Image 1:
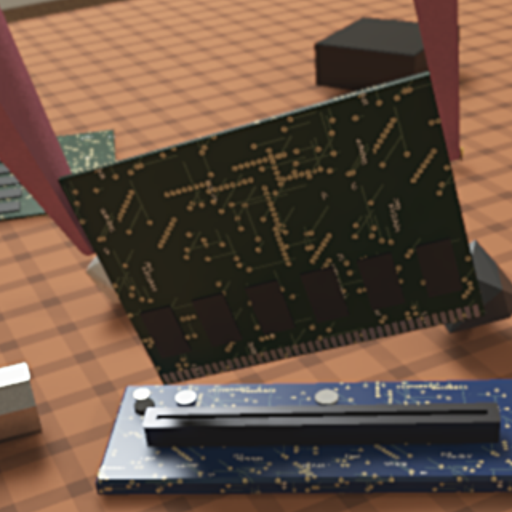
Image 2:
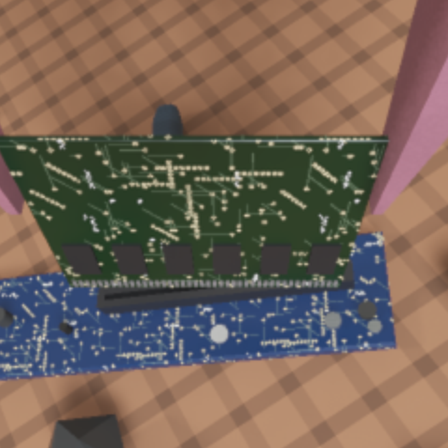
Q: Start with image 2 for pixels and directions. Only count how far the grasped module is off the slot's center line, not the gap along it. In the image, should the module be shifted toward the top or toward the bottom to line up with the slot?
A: Toward the top
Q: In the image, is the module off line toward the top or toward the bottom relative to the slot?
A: Toward the bottom
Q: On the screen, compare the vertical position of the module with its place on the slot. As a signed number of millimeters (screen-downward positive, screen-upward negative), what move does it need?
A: -7.0 mm
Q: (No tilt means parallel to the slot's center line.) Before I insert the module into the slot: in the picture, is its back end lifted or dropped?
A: Lifted
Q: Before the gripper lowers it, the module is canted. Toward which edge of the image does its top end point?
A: Right
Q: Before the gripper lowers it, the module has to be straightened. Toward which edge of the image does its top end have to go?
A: Left
